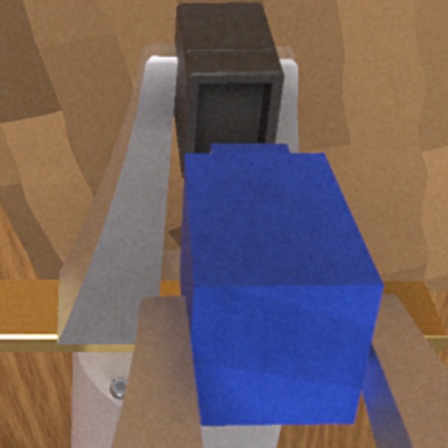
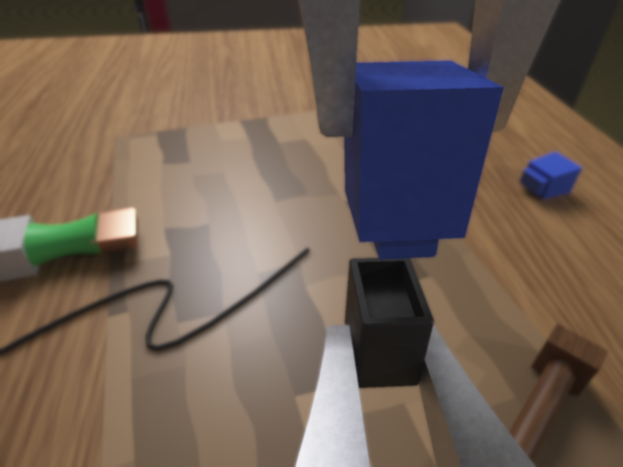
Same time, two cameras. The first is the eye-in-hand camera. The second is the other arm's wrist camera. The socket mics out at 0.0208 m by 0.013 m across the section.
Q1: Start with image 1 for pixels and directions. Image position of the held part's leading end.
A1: [244, 190]
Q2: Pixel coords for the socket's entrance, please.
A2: [231, 129]
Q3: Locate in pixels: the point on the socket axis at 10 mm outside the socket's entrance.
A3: [238, 165]
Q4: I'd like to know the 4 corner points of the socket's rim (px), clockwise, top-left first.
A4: [198, 83], [272, 82], [261, 171], [192, 172]
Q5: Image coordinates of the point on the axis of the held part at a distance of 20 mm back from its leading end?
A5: [261, 275]
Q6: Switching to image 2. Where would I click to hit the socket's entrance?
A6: [388, 287]
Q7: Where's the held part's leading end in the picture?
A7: [396, 235]
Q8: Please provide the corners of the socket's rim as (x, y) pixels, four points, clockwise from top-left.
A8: [357, 261], [404, 260], [424, 316], [369, 318]
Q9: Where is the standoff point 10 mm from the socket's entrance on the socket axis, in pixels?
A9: [393, 256]
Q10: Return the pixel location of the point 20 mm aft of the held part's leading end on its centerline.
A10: [404, 152]
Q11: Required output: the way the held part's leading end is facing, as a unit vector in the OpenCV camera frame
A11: [0.01, 0.86, 0.51]
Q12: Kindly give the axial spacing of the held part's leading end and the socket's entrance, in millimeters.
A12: 16.1
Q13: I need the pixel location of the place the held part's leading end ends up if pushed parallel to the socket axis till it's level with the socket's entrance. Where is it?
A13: [388, 287]
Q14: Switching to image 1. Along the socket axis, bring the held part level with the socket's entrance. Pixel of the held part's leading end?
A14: [231, 129]
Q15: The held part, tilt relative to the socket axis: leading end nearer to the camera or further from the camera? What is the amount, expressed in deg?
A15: 5° further
